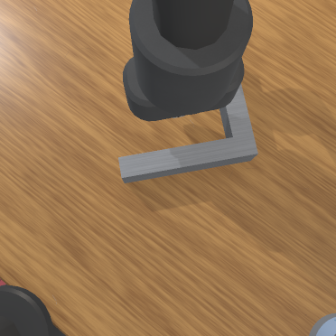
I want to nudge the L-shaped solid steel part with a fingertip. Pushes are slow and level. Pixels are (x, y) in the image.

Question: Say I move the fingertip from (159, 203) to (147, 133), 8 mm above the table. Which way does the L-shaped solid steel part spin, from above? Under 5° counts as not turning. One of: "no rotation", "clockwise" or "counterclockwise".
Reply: clockwise
